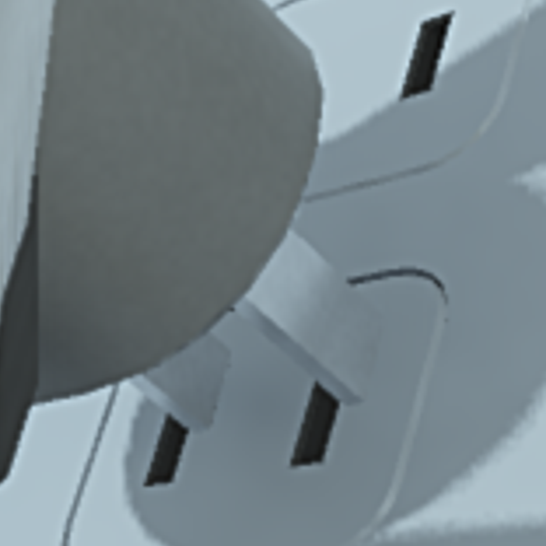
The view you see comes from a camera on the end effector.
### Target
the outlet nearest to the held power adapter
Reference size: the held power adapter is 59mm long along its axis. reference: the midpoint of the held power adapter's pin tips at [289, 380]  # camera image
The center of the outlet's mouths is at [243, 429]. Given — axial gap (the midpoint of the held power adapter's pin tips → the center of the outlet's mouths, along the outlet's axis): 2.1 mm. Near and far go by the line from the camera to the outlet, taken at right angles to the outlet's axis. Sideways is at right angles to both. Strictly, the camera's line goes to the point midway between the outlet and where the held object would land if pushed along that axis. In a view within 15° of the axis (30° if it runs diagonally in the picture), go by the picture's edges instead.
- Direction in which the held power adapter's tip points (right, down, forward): [0.70, 0.44, 0.56]
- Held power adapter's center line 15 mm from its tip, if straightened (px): [154, 247]
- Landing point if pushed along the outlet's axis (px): [307, 397]
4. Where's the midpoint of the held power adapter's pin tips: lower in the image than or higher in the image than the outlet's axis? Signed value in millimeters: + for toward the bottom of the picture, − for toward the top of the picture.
-4.4
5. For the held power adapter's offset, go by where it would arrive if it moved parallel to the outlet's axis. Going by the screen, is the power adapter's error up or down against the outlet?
The error is up on the screen.
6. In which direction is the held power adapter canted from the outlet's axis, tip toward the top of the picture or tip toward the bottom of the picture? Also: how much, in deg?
3° up
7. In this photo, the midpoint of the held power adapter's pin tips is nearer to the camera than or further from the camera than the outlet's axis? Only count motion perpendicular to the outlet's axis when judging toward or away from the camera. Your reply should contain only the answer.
Nearer
